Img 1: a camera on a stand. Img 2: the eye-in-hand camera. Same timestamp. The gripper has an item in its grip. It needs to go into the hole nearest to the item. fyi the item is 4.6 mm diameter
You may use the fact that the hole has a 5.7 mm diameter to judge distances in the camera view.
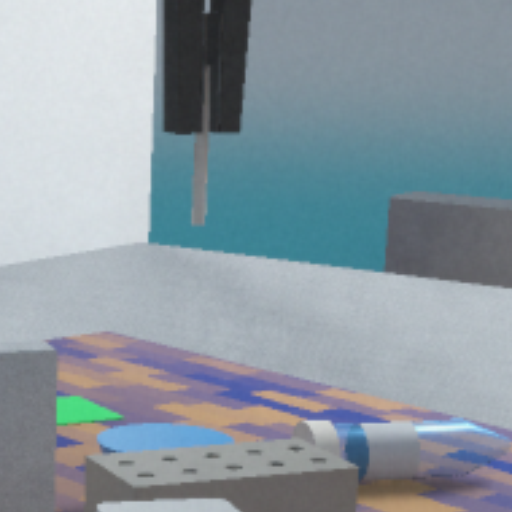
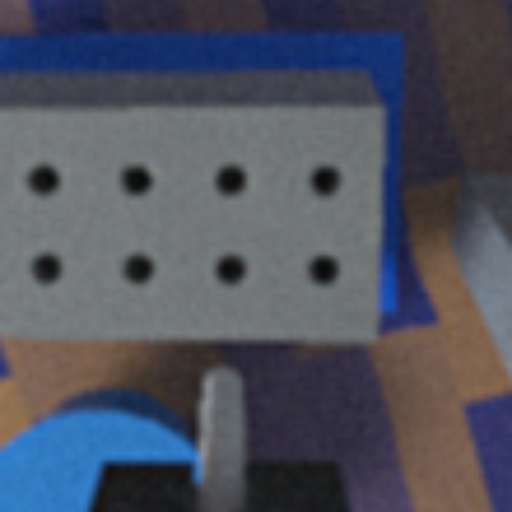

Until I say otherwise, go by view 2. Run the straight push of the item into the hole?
No. Shift the item 0.0006 m right and 0.0025 m toward the camera. Then push it straight in.
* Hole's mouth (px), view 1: [189, 471]
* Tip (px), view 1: [198, 224]
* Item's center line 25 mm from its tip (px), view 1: [201, 149]
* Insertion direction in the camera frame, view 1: [-0.01, 0.96, 0.29]
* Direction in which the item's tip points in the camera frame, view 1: [-0.01, 0.96, 0.29]
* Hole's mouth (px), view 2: [232, 180]
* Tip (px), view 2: [223, 385]
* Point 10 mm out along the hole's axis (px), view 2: [231, 195]
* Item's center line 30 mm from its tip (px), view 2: [220, 505]
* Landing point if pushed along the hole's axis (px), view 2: [228, 193]
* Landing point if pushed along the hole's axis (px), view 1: [187, 469]
